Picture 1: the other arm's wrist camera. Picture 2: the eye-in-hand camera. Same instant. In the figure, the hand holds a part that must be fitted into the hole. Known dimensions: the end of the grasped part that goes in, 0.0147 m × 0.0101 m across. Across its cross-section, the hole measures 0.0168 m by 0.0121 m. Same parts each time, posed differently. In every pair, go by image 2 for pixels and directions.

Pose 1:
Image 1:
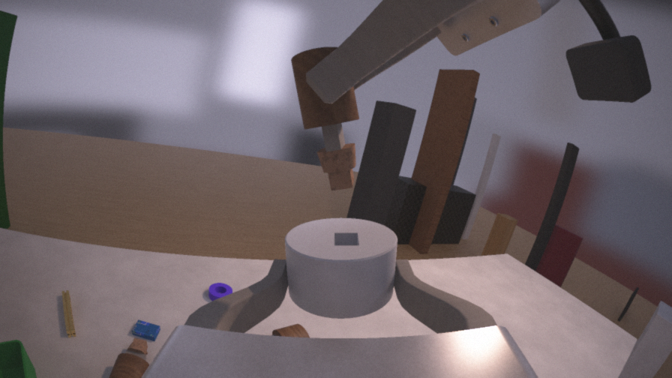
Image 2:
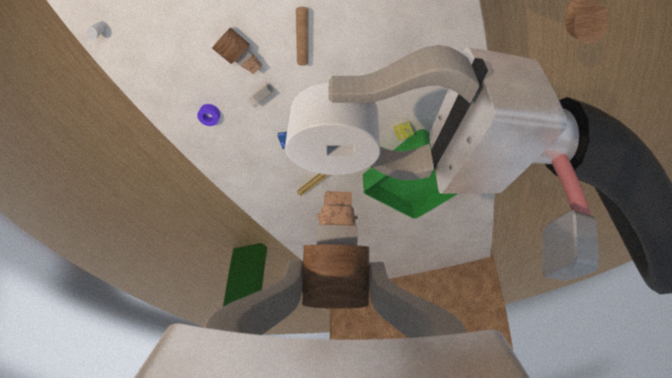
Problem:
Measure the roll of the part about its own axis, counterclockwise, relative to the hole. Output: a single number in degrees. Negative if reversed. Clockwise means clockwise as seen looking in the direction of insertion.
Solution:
-5.6
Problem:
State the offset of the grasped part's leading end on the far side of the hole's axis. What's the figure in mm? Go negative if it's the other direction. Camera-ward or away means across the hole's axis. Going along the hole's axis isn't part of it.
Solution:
+1.6
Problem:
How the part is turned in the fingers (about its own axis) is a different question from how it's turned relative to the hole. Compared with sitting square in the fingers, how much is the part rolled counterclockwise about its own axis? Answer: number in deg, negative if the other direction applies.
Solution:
-5.6
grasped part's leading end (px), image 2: [337, 193]
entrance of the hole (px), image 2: [340, 151]

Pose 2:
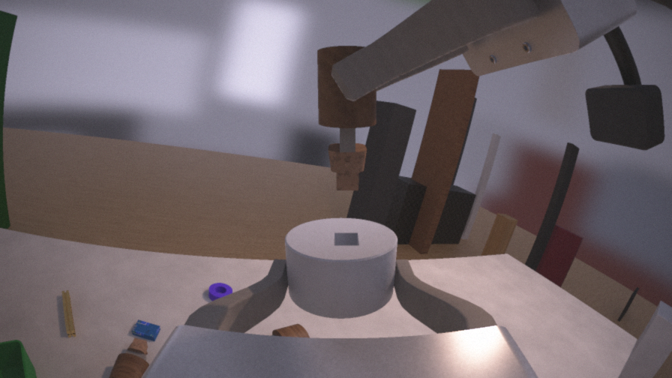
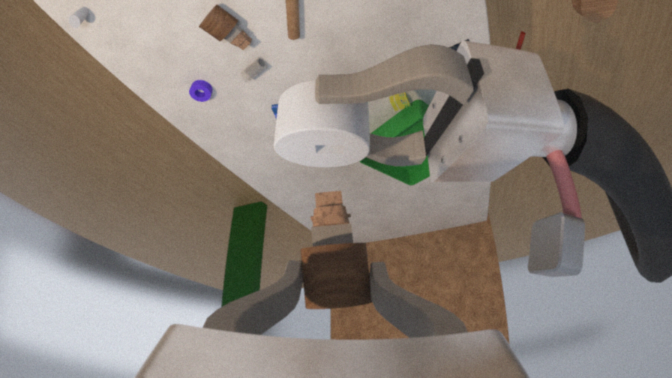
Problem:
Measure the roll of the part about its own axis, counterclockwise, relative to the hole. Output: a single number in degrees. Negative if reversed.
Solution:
0.0
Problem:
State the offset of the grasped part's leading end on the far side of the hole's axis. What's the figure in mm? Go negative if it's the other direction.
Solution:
-0.2
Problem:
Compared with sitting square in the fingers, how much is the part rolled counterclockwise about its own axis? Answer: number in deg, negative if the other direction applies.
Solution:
0.0
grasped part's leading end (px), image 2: [328, 193]
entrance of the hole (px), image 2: [329, 149]

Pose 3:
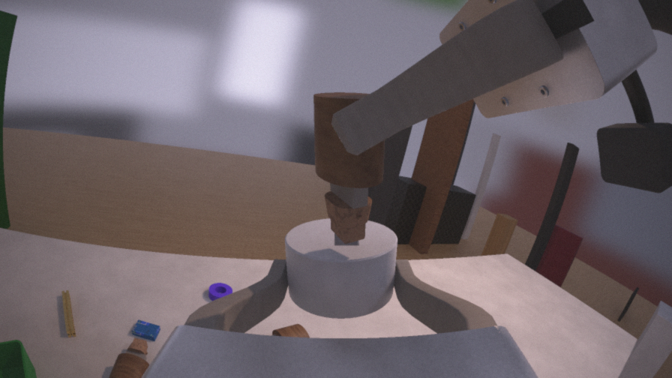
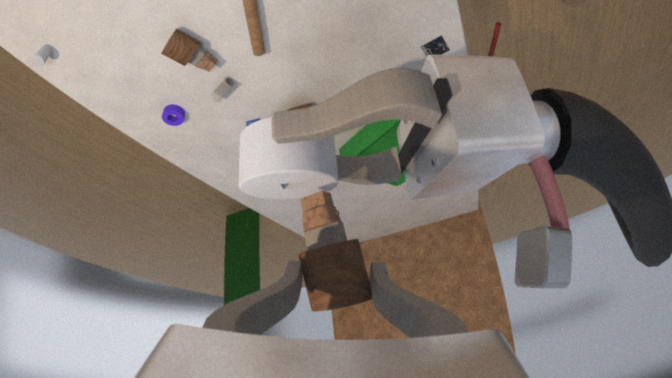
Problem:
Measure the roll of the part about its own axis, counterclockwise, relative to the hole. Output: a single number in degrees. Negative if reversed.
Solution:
+27.1
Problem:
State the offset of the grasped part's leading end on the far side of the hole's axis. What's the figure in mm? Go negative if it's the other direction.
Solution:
-1.1
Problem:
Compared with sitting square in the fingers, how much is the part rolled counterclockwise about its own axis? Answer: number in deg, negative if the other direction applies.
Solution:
+27.1
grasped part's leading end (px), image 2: [315, 195]
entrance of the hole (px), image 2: [296, 185]

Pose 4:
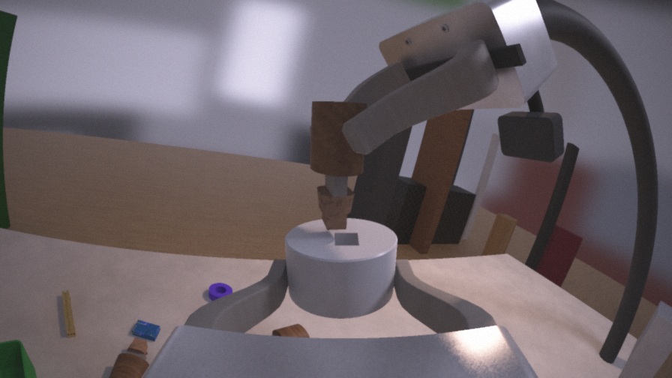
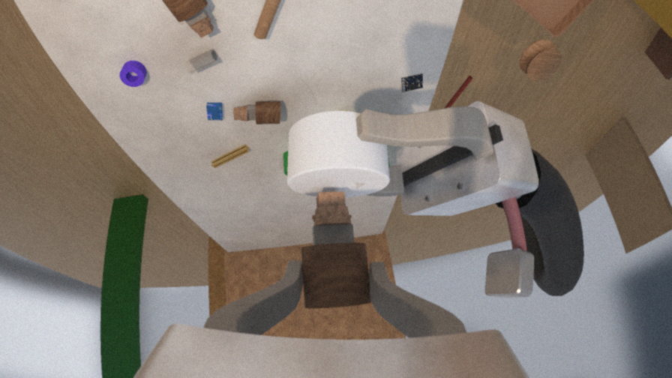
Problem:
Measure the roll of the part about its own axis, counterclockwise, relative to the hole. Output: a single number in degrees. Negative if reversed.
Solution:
+13.2
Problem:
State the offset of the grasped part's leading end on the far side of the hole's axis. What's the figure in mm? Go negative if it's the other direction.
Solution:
+2.2
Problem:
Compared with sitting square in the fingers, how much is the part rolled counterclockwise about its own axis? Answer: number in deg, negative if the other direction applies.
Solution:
-11.4
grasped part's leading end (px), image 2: [330, 194]
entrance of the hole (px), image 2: [348, 184]

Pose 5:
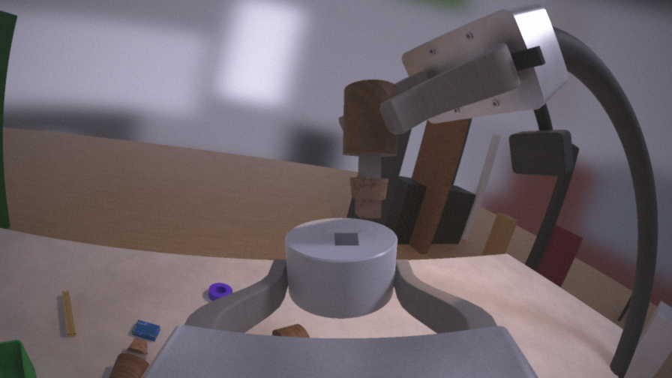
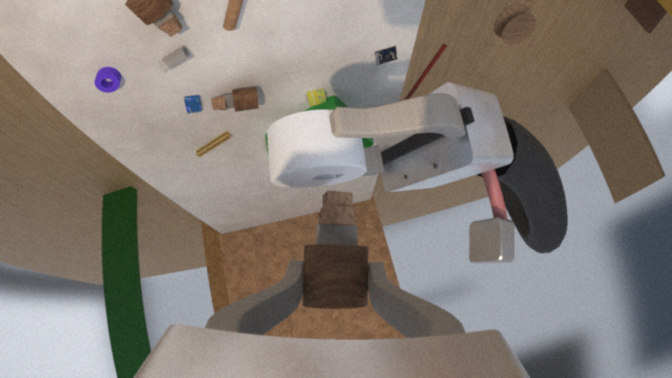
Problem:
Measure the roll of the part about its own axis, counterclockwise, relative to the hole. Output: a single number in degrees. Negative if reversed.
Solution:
+7.0
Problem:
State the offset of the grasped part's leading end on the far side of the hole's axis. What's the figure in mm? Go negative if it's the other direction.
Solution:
-9.3
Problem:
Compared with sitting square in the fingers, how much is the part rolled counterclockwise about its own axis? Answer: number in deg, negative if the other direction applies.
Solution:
-18.5
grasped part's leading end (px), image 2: [337, 193]
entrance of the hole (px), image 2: [328, 176]
